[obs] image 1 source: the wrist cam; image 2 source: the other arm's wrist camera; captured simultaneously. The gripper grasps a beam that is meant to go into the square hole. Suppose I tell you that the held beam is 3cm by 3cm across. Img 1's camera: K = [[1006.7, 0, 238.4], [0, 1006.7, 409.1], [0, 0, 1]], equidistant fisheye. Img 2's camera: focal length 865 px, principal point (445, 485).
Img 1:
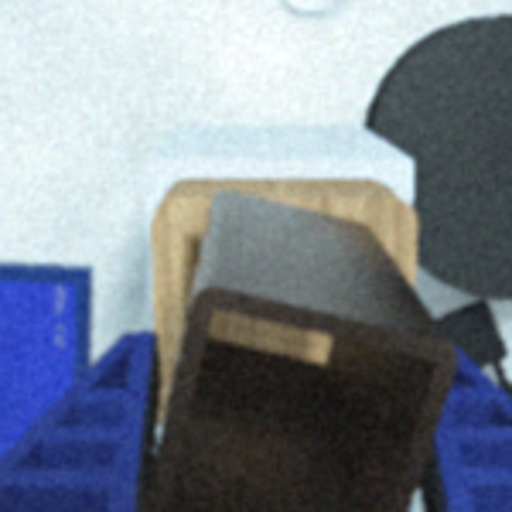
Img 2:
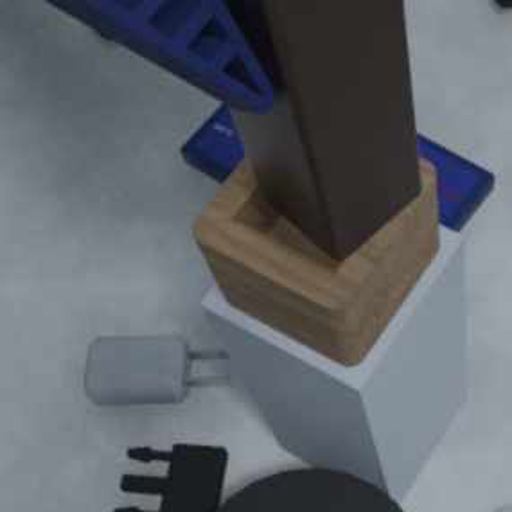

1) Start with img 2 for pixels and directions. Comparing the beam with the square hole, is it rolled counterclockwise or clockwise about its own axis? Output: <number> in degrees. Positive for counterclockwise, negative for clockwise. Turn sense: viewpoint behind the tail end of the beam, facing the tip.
-14
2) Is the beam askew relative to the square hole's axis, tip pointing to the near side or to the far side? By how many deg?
0 deg
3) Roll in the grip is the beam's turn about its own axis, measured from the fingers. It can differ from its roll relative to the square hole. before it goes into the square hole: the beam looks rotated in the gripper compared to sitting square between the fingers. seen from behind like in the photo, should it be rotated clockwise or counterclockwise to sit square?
counterclockwise
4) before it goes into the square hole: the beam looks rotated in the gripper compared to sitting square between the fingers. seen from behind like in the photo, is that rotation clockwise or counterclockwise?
clockwise
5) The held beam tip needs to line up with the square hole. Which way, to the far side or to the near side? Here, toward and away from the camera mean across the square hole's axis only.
far side
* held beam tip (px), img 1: (276, 284)
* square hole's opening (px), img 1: (276, 325)
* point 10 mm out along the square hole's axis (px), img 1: (277, 340)
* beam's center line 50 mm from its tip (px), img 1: (288, 369)
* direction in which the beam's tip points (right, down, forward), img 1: [0.00, -0.35, 0.94]
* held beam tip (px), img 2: (341, 192)
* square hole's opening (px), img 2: (314, 194)
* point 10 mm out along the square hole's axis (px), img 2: (307, 169)
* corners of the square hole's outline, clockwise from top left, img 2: (297, 127), (397, 175), (331, 266), (229, 214)
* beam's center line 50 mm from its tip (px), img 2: (303, 28)
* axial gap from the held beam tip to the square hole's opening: 6.9 mm
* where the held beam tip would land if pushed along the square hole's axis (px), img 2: (345, 209)
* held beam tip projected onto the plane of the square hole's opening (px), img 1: (275, 276)
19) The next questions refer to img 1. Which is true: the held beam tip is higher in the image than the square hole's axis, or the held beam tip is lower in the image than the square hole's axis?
higher
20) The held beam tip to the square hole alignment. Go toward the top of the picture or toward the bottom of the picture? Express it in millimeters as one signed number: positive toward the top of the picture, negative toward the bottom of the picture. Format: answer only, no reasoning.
-9.7
